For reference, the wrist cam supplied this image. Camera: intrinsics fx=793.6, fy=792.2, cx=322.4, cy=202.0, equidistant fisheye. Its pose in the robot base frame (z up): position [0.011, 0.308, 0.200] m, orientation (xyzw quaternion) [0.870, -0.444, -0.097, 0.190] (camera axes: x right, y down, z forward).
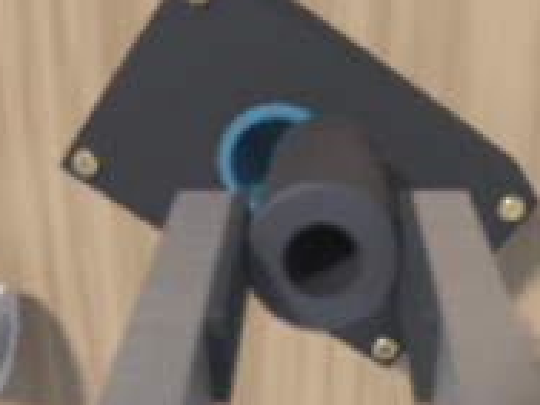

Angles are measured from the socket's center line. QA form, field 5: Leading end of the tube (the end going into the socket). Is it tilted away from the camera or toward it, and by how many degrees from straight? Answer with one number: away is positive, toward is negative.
9°
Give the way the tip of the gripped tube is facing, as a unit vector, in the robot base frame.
[-0.12, -0.10, -0.99]
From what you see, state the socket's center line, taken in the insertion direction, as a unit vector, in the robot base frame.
[0.00, 0.00, -1.00]
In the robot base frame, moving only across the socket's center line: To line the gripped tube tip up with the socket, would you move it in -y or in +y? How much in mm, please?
+y, 5 mm
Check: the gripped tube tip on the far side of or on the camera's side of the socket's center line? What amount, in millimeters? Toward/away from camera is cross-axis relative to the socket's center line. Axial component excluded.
camera's side, 7 mm
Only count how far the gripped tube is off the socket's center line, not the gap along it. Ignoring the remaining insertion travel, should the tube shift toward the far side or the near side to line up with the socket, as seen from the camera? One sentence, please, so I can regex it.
It should shift toward the far side.
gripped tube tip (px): (325, 166)
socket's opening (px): (278, 163)
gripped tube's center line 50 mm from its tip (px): (322, 243)
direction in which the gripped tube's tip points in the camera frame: [0.01, -0.27, 0.96]
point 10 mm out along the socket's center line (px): (275, 180)
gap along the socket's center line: 17 mm
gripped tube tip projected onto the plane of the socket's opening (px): (325, 138)
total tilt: 9°
